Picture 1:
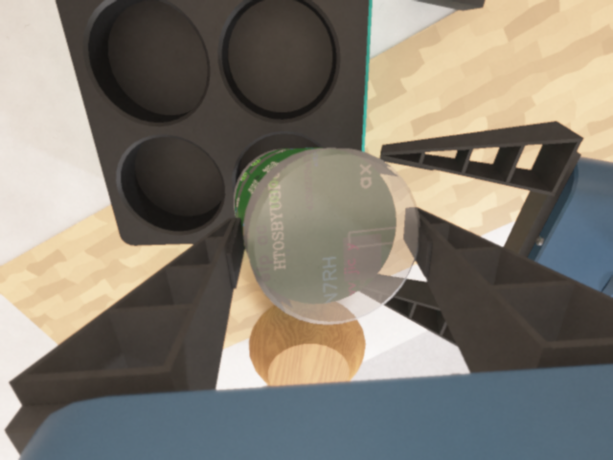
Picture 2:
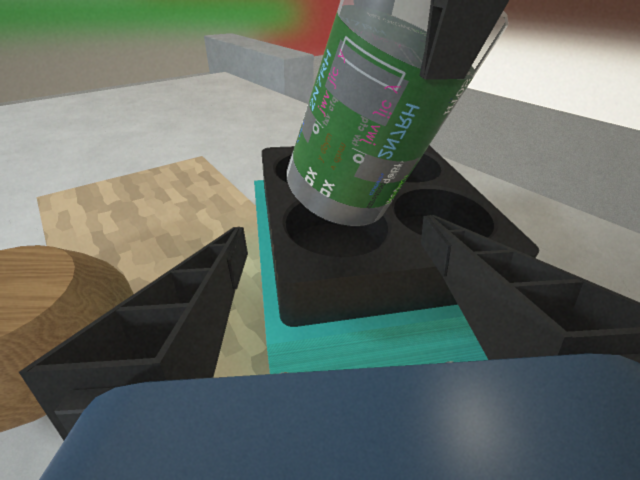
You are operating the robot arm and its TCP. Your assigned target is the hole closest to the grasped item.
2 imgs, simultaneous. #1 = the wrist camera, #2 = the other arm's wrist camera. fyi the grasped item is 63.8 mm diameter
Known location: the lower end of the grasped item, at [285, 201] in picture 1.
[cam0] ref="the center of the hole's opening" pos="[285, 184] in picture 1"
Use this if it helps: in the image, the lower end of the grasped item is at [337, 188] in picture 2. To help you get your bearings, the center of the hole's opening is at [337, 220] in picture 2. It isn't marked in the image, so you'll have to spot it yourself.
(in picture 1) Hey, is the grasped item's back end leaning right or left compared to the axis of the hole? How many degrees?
right, 10°
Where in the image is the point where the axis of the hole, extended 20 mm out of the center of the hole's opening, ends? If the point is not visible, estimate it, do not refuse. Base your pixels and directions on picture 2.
[339, 194]
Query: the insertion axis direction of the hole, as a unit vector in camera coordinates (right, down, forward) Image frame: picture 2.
[-0.04, 0.78, 0.63]
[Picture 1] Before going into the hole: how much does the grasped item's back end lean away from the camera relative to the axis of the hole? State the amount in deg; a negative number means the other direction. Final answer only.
-15
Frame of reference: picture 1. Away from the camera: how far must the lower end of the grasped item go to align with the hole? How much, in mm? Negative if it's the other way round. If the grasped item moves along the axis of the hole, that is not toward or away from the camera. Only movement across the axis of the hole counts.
-2
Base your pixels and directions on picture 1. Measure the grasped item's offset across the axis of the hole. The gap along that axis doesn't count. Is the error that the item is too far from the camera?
Yes
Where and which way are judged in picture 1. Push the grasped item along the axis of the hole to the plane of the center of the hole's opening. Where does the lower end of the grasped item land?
[286, 187]
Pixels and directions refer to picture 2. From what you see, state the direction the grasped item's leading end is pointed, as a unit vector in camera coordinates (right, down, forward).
[-0.31, 0.64, 0.71]
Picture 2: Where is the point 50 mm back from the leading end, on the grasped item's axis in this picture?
[372, 114]
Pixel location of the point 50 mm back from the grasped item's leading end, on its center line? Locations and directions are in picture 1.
[303, 214]
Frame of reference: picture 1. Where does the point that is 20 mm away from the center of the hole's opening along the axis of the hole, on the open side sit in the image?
[284, 195]
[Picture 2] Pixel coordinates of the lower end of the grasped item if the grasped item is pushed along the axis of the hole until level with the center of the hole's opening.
[334, 221]
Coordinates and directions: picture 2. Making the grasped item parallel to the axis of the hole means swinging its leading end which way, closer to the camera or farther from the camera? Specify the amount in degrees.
closer, 7°
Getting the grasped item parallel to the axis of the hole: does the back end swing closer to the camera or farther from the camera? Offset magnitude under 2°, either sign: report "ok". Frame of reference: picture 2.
farther
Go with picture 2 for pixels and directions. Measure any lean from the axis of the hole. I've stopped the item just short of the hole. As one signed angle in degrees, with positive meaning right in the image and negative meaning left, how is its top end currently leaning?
17°
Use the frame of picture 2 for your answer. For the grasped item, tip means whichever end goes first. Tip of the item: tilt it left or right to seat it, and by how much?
Right by 17°
